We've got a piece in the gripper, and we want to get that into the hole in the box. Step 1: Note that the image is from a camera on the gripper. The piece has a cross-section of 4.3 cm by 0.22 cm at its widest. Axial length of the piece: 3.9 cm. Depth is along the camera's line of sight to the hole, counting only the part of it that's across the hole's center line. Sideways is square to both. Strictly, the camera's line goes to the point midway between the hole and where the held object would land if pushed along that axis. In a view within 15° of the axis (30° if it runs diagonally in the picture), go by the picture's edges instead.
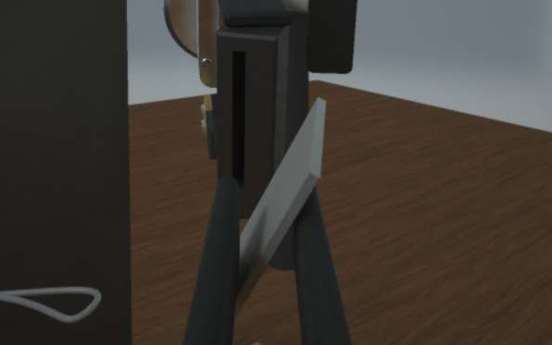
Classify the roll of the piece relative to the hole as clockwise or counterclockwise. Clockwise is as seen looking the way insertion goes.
clockwise
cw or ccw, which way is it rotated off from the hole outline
cw
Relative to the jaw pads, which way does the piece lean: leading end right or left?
right
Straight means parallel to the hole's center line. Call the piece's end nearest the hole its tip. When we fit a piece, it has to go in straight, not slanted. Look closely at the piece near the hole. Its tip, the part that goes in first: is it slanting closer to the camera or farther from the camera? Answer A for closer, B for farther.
B
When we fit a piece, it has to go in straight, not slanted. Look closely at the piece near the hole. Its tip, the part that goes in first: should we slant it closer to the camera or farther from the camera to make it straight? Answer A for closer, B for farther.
A
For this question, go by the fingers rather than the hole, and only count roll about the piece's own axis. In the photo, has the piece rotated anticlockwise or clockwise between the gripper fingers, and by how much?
It has rotated 26° clockwise between the fingers.
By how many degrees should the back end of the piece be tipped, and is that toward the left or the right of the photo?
2°, toward the left.
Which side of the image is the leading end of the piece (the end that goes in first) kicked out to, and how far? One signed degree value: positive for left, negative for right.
2°
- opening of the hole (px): (238, 123)
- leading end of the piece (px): (281, 170)
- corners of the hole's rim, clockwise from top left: (232, 50), (245, 51), (244, 189), (232, 187)
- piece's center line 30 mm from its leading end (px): (266, 239)
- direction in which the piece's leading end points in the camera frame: [0.13, -0.28, 0.95]
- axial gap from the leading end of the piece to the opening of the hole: 21.9 mm
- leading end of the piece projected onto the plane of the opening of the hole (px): (295, 130)
